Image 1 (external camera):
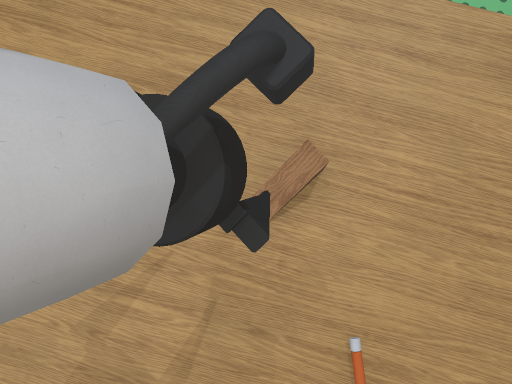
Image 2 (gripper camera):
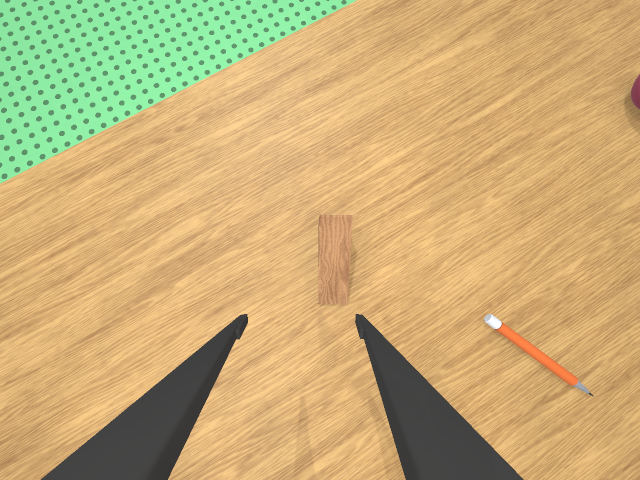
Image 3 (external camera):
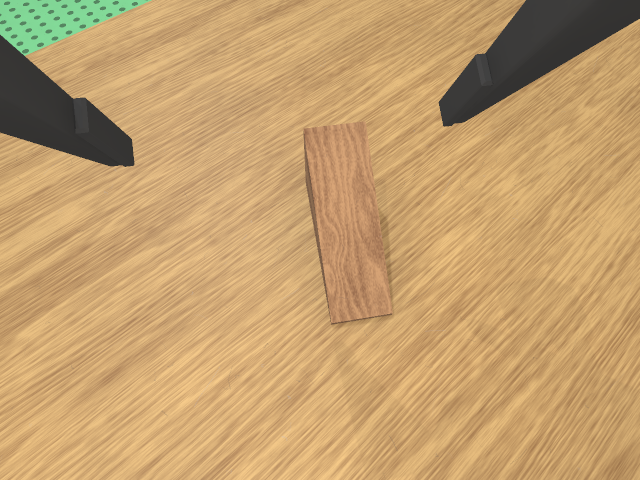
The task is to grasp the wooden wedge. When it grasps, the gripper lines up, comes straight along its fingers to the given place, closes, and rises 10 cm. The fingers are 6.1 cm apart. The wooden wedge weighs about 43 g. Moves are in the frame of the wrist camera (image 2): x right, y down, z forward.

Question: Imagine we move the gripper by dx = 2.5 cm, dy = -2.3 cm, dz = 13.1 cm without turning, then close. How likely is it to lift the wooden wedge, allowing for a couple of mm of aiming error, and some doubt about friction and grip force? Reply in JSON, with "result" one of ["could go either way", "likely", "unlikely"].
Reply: {"result": "likely"}
